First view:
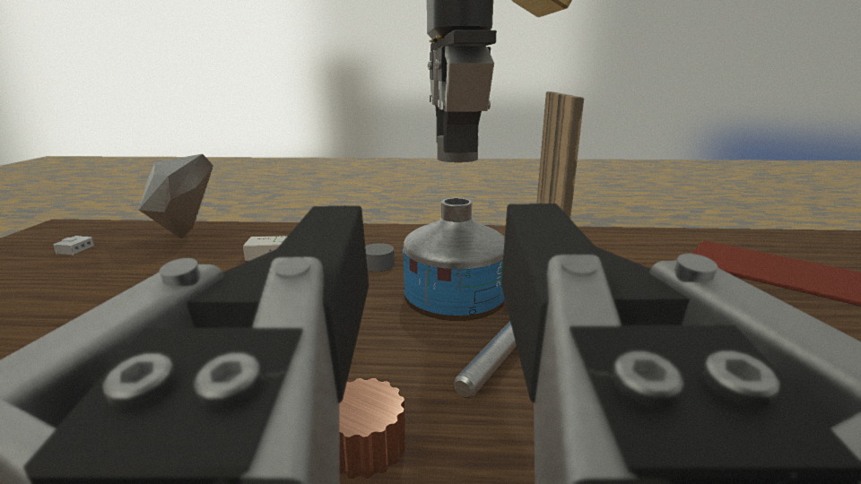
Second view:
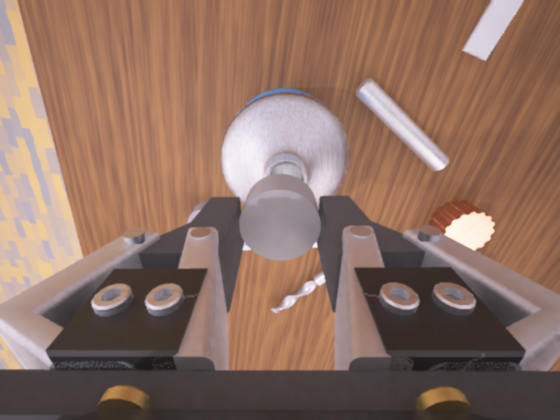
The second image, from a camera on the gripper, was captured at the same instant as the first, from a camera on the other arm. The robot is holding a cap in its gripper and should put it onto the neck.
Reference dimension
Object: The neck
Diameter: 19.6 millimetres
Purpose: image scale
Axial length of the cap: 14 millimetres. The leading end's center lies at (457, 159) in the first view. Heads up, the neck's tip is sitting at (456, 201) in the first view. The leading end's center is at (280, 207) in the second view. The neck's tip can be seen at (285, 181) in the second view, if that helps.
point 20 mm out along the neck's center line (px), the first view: (457, 170)
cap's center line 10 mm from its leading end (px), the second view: (280, 221)
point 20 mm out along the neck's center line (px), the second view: (287, 200)
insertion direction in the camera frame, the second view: [0.01, -0.47, 0.88]
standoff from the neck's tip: 26.6 mm
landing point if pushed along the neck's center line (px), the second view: (280, 180)
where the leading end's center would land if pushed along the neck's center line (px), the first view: (456, 200)
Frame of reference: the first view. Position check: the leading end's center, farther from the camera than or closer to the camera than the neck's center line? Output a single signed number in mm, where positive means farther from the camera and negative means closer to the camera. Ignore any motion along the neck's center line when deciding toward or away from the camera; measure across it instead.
+2.6
